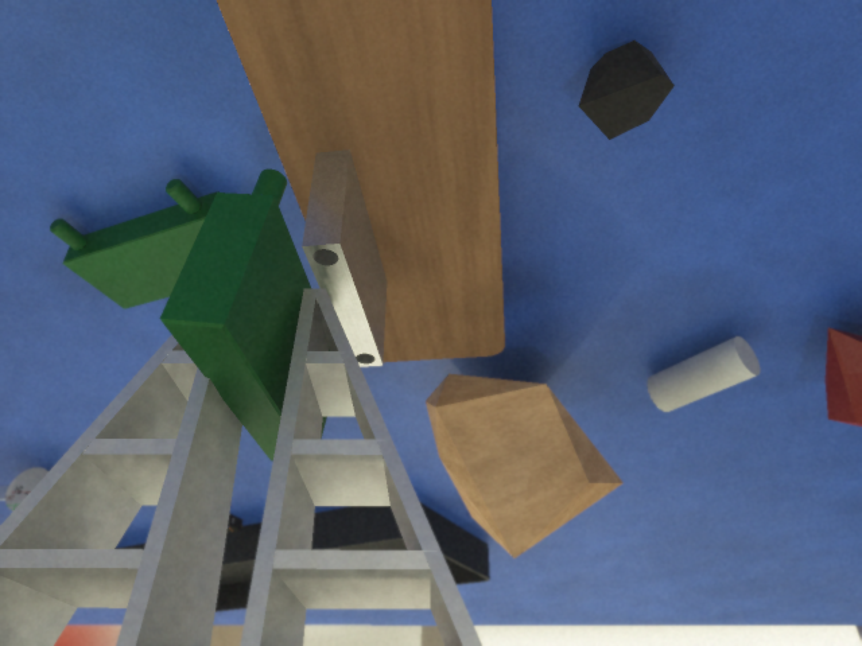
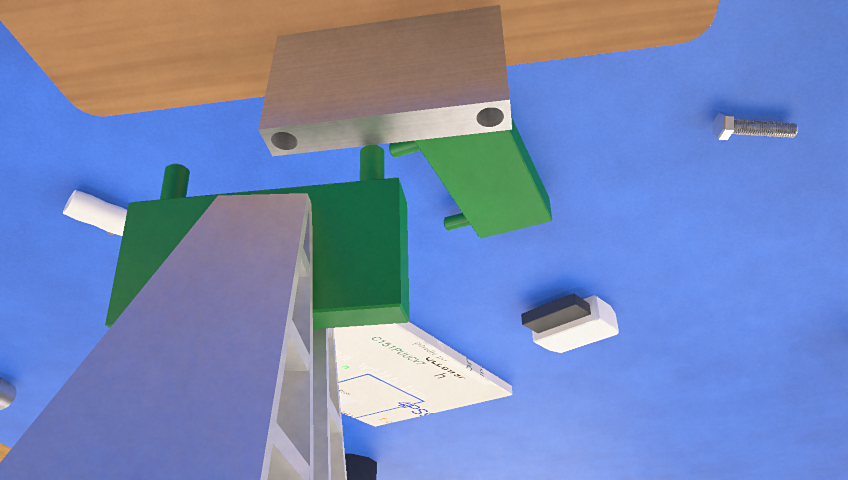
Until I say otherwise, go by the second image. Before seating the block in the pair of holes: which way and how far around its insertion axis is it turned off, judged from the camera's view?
clockwise 2°
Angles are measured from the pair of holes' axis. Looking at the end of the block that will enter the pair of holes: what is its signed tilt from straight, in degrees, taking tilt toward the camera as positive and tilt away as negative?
8°
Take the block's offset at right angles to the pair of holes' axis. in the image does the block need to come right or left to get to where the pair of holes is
right
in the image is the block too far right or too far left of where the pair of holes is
too far left
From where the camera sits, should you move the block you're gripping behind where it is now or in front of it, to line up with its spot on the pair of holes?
In front
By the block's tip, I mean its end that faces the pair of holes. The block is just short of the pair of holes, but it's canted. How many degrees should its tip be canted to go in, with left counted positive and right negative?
-4°
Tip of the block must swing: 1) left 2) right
2
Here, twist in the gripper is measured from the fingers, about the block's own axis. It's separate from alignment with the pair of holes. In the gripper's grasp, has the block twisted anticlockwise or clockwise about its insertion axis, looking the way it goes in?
Anticlockwise
